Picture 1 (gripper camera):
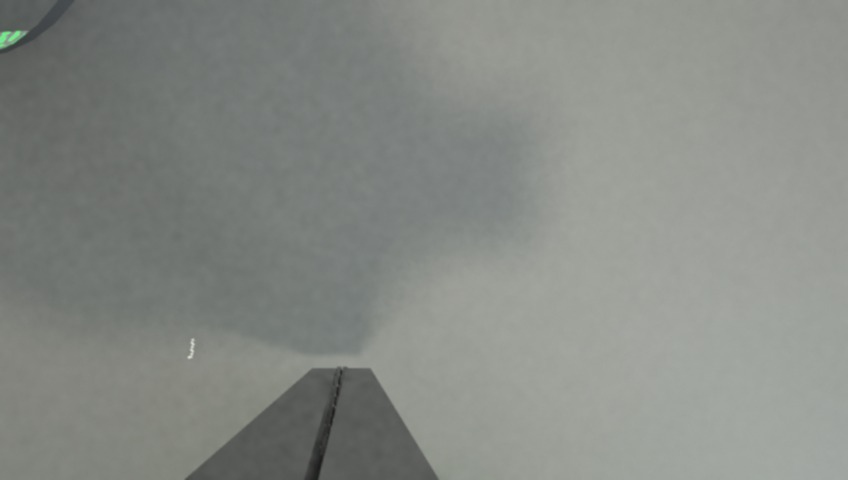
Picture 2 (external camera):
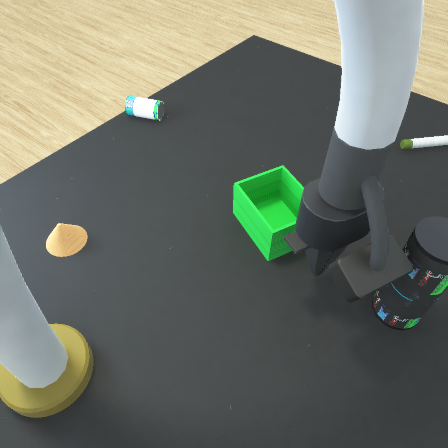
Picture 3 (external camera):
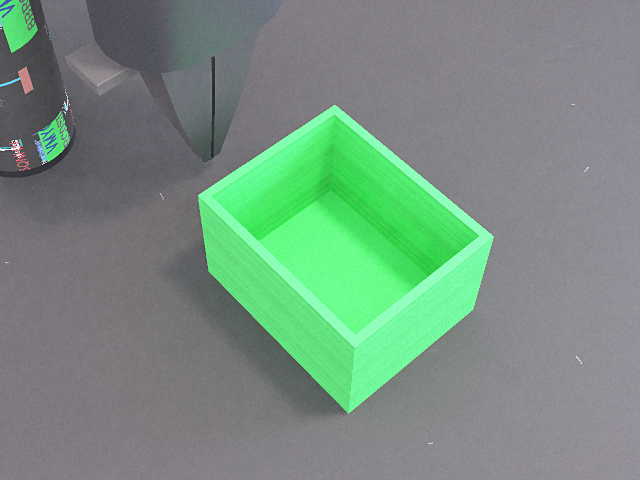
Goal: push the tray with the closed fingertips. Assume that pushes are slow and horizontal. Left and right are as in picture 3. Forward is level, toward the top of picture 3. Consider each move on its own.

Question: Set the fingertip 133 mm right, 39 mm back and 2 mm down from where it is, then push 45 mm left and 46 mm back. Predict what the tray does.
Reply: It slides, and turns clockwise by about 25° (seen from above).

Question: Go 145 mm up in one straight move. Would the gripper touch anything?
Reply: No

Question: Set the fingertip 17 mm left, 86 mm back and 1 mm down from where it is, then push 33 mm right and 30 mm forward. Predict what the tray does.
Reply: It slides, and turns clockwise by about 20° (seen from above).

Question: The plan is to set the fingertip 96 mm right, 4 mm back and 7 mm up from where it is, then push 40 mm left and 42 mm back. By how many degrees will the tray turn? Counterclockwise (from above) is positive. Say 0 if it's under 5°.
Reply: 22

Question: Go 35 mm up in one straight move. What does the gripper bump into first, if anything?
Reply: Nothing

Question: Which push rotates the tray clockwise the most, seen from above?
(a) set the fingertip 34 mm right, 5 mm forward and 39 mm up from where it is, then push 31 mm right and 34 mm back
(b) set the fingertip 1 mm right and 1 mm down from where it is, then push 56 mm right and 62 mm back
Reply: (a)
